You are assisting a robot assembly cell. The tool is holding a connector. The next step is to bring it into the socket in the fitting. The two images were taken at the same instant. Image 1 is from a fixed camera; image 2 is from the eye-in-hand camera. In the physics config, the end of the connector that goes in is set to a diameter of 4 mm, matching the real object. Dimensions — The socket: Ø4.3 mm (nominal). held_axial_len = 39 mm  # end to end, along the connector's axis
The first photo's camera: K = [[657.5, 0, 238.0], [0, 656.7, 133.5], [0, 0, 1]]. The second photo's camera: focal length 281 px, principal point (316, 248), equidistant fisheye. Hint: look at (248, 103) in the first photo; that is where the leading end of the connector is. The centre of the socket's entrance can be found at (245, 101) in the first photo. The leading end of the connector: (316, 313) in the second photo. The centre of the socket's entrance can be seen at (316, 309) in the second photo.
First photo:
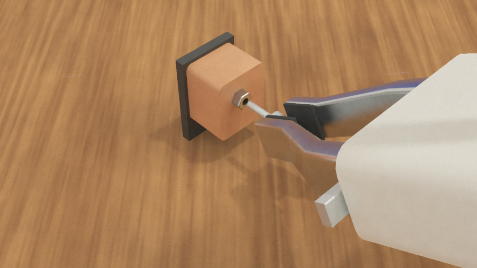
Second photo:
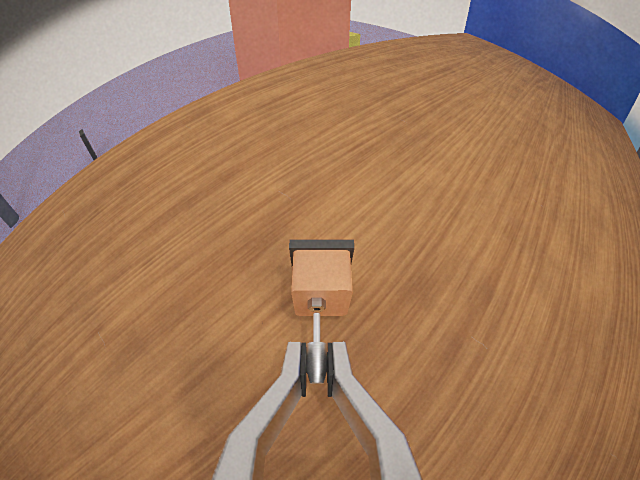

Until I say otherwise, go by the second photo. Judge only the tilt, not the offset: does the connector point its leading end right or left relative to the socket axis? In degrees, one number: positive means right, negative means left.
0
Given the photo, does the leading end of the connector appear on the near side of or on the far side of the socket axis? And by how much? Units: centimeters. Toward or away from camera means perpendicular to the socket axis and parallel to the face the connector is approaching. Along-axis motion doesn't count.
0.00 cm
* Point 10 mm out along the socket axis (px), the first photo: (258, 110)
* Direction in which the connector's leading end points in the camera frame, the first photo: [-0.69, -0.49, 0.52]
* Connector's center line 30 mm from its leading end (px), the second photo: (316, 366)
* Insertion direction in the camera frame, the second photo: [0.00, -0.83, 0.56]
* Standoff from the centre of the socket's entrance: 0.24 cm
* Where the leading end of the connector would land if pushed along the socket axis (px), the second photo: (316, 309)
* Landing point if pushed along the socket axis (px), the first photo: (245, 101)
